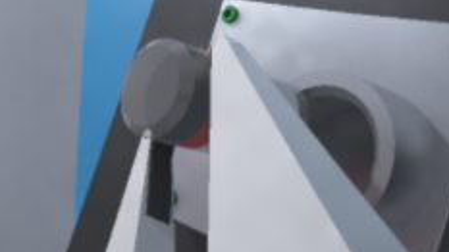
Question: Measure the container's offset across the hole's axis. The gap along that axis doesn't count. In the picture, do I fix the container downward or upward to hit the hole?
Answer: Fix it downward in the picture.

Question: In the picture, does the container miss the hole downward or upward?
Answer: It misses upward in the picture.

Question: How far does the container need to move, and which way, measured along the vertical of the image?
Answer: 4.5 mm toward the bottom

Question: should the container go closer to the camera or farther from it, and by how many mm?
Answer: closer to the camera, 10.8 mm

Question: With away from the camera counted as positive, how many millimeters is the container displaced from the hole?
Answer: 10.8 mm
